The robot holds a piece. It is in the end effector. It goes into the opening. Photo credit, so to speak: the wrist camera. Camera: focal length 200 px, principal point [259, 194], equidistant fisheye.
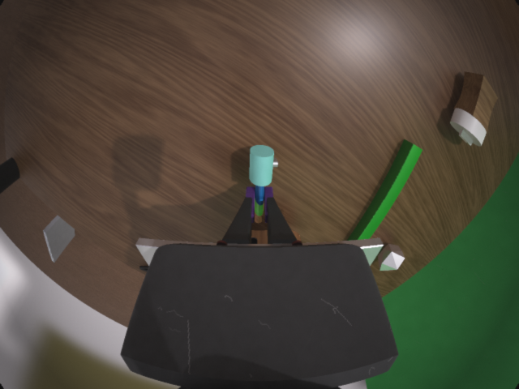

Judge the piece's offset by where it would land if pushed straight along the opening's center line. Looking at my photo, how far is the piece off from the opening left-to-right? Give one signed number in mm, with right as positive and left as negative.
+4 mm
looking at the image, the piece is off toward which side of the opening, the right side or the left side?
the right side
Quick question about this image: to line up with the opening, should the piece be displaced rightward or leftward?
It should be displaced leftward.
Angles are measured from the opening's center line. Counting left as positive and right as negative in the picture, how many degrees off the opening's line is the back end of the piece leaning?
-3°
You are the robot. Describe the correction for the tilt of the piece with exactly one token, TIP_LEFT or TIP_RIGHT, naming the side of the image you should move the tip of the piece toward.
TIP_RIGHT
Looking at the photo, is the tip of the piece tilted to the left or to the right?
To the left.
